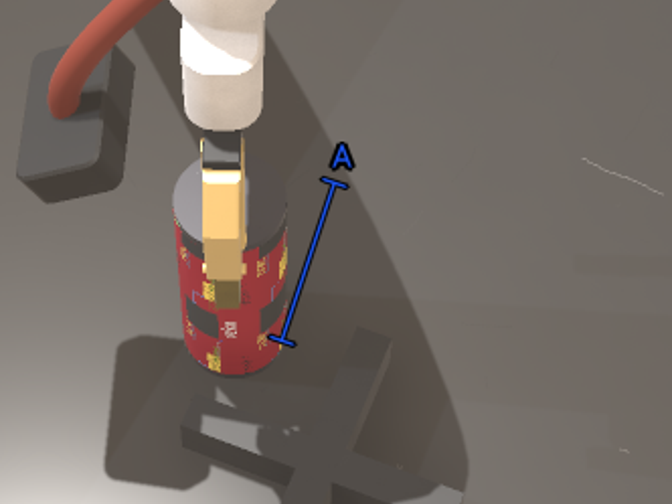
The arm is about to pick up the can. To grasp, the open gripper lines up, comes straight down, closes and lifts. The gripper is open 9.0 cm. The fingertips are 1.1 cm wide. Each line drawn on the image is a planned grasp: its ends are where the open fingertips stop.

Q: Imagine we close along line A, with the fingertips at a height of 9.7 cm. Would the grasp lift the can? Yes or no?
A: No
